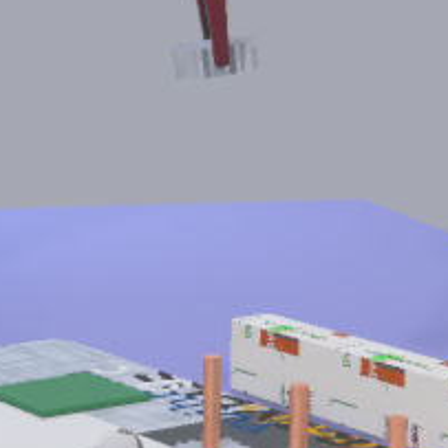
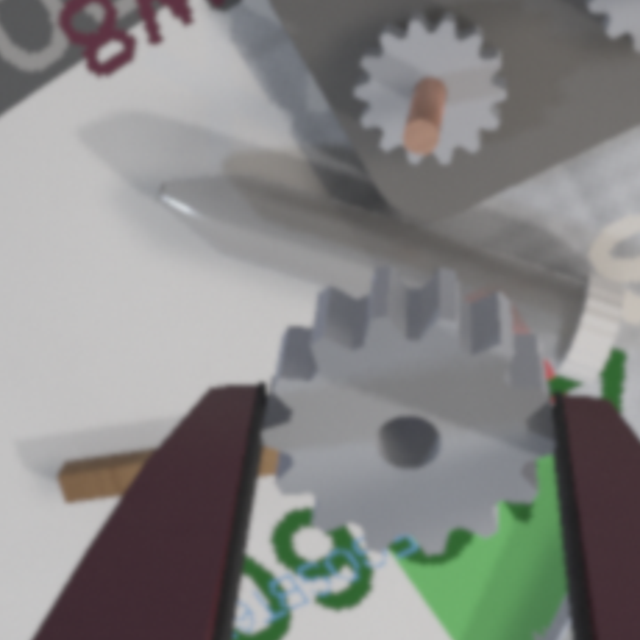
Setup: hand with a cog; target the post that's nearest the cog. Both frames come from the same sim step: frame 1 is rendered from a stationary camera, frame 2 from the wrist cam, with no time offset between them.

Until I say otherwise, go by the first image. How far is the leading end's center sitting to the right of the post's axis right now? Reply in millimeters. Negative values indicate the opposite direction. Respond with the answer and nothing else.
+0.3
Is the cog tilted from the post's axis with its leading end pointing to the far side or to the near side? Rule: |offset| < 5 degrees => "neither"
neither
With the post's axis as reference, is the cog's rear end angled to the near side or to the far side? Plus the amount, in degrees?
3.2 degrees to the near side
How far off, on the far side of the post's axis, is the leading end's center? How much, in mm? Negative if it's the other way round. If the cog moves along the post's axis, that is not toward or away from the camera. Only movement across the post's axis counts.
-3.7
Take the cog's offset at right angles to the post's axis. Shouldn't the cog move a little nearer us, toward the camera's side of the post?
No
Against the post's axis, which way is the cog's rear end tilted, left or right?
left
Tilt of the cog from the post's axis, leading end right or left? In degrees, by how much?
8.0 degrees right
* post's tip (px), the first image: (212, 356)
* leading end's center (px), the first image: (217, 71)
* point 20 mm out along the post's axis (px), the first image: (213, 293)
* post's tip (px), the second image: (420, 137)
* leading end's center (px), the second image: (410, 386)
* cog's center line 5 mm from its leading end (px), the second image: (409, 417)
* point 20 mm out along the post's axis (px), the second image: (413, 174)
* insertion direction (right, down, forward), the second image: [-0.02, -0.50, 0.87]
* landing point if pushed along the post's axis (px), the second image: (445, 138)
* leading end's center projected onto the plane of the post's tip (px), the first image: (213, 358)
